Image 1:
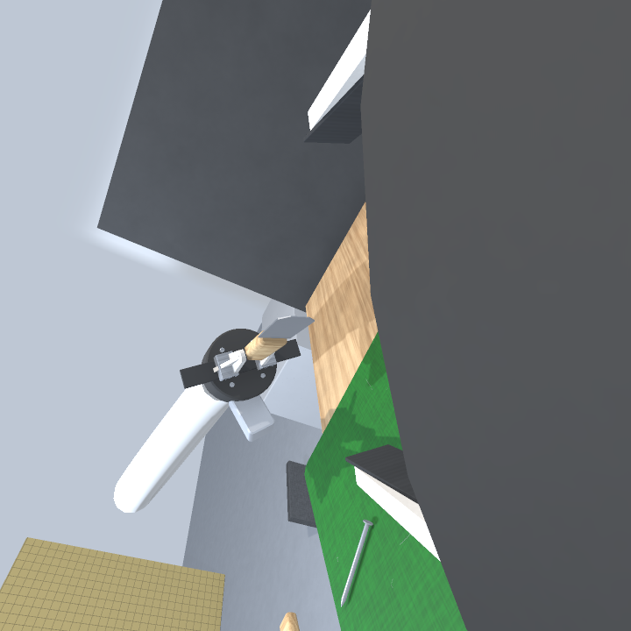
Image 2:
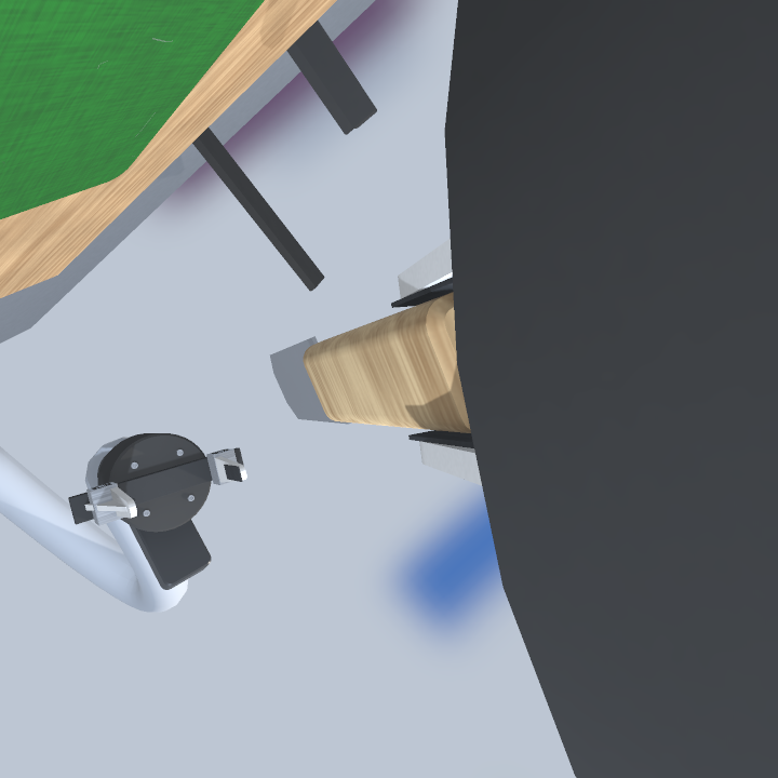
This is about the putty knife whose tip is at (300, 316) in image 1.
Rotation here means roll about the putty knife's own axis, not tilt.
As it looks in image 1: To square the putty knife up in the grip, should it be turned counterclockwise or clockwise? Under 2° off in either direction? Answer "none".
Counterclockwise
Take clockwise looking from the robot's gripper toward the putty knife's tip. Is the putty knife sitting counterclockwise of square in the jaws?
Yes
